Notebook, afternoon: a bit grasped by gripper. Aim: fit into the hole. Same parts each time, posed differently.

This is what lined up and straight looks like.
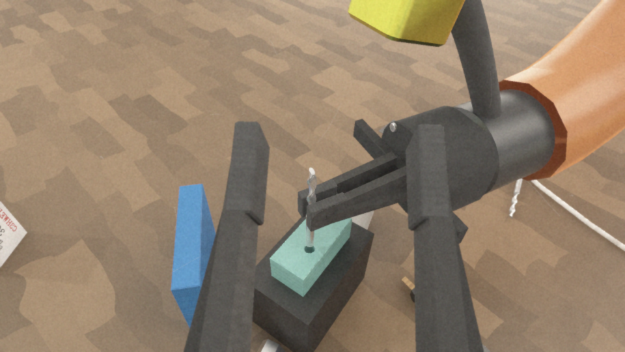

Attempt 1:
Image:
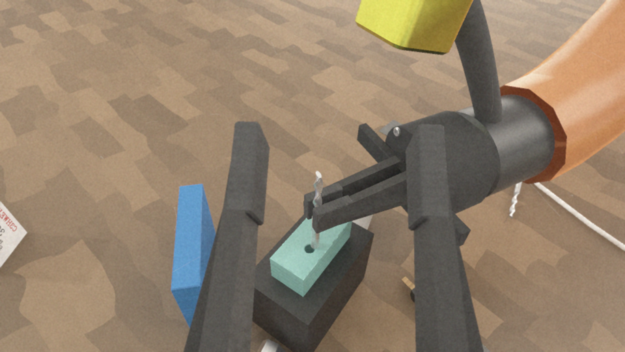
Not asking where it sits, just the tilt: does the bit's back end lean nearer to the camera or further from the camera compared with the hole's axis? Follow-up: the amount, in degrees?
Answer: Further, 0.4 degrees
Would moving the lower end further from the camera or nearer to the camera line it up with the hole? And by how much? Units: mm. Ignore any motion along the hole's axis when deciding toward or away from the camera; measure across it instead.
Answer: Nearer, 1.8 mm
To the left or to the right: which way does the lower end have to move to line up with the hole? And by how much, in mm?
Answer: Left, 2.9 mm
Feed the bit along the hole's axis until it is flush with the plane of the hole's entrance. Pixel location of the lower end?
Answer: (314, 246)
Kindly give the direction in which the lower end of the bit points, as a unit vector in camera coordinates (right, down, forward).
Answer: [-0.03, 0.71, 0.71]
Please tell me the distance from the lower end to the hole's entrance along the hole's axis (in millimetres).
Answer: 0.2 mm

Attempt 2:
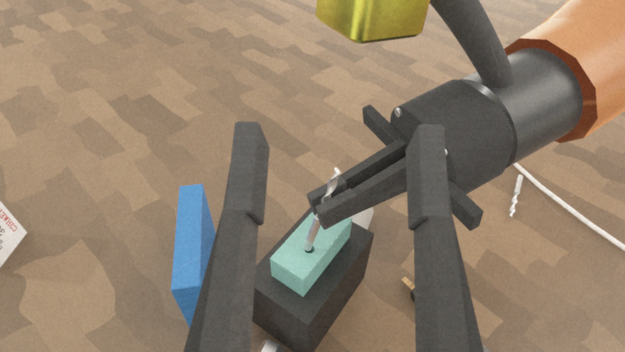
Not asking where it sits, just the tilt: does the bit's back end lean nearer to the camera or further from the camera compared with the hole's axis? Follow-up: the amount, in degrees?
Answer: Further, 6.2 degrees
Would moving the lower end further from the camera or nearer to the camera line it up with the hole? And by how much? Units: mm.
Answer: Further, 1.5 mm
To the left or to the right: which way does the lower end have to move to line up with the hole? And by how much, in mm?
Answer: Right, 1.5 mm
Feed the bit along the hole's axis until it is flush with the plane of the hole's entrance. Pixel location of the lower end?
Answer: (306, 250)
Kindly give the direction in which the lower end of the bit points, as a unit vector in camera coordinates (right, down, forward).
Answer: [-0.26, 0.75, 0.61]
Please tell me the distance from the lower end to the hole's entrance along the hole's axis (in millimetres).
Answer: 2.5 mm

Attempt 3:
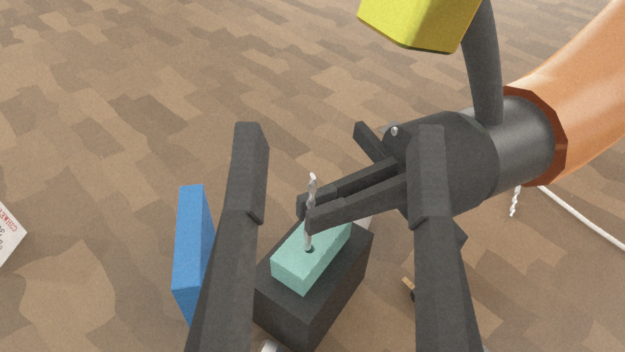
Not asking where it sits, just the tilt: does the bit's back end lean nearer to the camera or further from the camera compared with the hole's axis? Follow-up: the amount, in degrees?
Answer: Nearer, 1.1 degrees
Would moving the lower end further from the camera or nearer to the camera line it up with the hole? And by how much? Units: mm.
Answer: Further, 3.0 mm
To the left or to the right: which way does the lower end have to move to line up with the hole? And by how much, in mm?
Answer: Right, 1.6 mm
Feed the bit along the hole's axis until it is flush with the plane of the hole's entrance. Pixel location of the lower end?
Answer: (306, 253)
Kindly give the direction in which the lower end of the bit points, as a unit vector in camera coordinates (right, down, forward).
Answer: [-0.06, 0.69, 0.72]
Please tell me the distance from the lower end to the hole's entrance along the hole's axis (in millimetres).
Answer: 5.4 mm

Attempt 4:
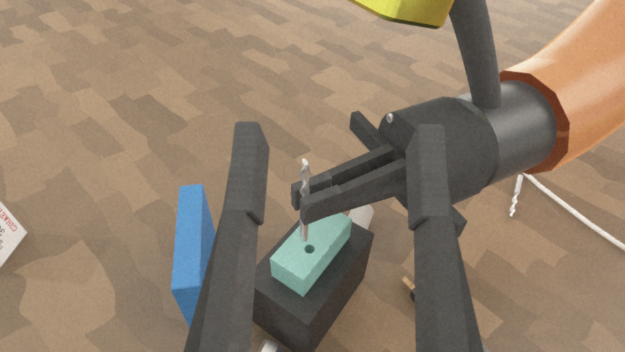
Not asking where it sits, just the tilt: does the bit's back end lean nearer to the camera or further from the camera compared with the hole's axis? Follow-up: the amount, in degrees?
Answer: 0.0 degrees
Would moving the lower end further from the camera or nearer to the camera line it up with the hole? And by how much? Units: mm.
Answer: Further, 1.7 mm
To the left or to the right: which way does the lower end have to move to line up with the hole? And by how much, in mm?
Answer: Right, 3.1 mm
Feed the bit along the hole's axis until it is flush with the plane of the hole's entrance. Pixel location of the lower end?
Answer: (303, 251)
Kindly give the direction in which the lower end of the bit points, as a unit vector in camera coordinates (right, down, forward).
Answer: [-0.02, 0.70, 0.71]
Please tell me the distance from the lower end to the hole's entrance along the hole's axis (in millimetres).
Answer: 11.4 mm

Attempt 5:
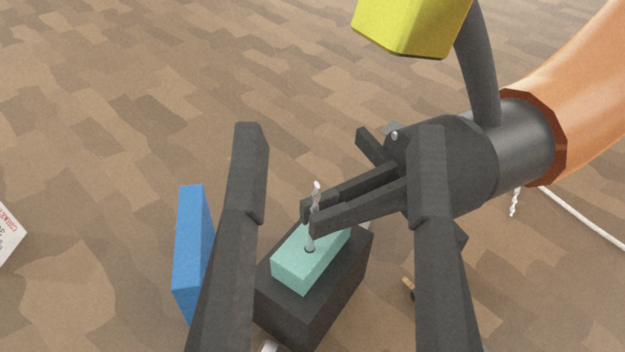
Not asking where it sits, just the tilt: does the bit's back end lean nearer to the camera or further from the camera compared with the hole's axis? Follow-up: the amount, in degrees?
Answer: Nearer, 4.4 degrees
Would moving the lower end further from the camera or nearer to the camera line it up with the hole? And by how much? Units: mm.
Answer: 0.0 mm
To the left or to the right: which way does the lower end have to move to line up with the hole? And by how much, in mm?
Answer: 0.0 mm
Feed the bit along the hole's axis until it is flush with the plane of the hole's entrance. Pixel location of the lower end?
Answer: (309, 248)
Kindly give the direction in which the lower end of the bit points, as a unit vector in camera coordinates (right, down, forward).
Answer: [-0.06, 0.64, 0.76]
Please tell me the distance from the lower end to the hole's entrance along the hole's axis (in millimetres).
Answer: 0.3 mm

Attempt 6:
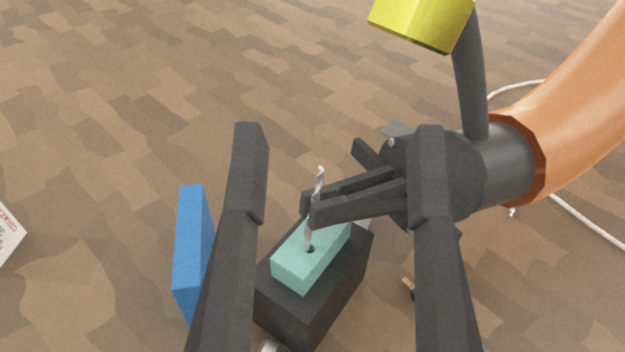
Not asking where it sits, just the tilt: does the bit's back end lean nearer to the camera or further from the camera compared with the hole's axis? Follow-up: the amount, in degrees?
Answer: Further, 7.5 degrees
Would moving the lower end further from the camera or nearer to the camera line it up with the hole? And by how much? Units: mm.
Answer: Further, 0.4 mm
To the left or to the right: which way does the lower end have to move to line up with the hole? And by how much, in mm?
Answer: Right, 2.5 mm
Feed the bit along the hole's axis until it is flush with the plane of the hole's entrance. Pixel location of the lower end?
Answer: (305, 249)
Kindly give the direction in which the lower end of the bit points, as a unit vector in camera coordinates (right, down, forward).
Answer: [-0.15, 0.78, 0.61]
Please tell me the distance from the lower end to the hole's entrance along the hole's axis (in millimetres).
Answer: 0.5 mm

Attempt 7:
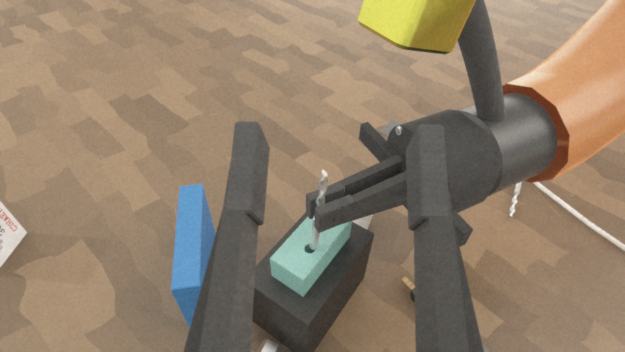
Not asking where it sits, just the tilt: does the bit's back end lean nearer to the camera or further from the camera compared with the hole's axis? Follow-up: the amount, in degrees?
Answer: Further, 2.3 degrees
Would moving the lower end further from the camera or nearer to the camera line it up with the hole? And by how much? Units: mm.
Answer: Nearer, 1.0 mm
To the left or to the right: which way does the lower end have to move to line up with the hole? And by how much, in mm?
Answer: Left, 2.0 mm
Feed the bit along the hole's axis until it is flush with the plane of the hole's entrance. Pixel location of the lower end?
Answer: (313, 247)
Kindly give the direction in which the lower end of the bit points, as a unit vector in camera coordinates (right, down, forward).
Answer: [-0.09, 0.73, 0.68]
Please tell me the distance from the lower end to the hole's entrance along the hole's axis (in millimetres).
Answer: 0.3 mm
